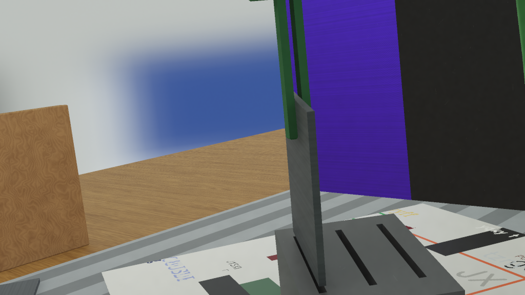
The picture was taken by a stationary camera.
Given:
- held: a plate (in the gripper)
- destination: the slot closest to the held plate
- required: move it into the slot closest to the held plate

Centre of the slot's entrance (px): (308, 261)
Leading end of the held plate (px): (308, 256)
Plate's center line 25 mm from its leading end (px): (304, 206)
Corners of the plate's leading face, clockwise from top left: (293, 231), (299, 230), (326, 285), (319, 286)
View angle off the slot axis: 64°
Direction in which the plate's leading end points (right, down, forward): [0.09, 0.96, 0.27]
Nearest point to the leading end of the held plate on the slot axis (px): (307, 256)
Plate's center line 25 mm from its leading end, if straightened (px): (303, 206)
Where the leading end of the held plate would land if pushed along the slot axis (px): (308, 261)
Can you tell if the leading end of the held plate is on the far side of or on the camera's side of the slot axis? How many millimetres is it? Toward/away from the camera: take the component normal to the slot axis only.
0.1 mm to the far side
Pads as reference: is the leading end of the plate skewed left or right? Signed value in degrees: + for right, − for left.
1
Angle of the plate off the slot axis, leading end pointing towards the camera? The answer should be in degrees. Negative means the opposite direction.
0
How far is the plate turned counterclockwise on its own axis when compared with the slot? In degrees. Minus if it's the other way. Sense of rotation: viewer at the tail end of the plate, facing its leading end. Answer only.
0
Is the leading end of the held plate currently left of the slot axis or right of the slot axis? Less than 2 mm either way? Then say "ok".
ok
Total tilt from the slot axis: 1°
